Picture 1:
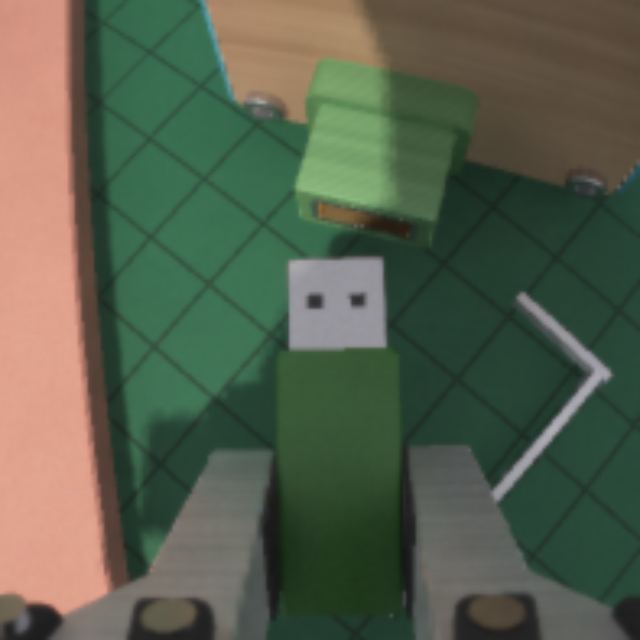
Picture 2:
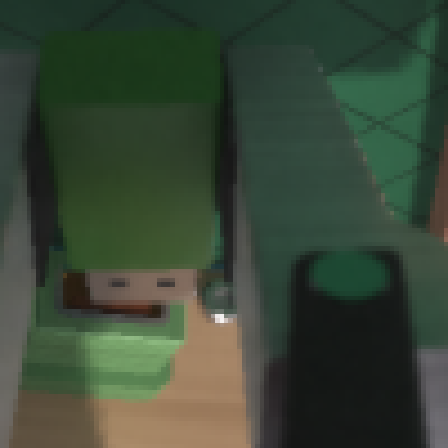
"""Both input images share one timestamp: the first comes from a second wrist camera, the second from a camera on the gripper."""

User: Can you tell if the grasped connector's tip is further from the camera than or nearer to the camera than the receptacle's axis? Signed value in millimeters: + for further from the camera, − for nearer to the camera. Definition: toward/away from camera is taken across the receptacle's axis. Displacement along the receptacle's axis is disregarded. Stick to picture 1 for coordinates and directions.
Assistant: -1.2
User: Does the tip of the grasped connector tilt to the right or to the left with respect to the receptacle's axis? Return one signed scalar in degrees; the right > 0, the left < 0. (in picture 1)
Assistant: -15.6
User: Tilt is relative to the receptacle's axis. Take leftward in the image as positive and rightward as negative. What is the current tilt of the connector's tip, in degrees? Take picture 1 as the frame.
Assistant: 15.6°
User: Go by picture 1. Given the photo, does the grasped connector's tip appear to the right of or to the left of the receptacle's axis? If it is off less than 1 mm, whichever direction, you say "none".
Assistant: left
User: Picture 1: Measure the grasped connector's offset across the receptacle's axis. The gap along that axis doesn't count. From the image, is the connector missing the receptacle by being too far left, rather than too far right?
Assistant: Yes
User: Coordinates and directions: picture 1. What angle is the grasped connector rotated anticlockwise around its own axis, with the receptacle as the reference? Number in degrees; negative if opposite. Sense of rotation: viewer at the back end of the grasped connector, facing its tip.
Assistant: 0.6
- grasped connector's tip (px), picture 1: (336, 262)
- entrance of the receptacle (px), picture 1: (364, 219)
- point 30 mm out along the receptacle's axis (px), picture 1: (306, 439)
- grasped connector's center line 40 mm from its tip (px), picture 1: (342, 580)
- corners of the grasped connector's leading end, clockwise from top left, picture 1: (287, 259), (383, 256), (382, 267), (290, 269)
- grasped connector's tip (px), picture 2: (143, 285)
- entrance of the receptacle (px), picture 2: (113, 294)
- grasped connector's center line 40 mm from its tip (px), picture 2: (131, 93)
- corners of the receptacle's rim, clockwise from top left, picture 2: (63, 270), (162, 281), (162, 318), (61, 308)
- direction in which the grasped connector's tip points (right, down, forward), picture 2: [0.07, 0.59, 0.80]
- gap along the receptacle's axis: 7.2 mm
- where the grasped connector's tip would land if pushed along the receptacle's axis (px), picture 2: (128, 306)
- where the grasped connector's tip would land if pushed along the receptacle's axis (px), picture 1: (349, 212)
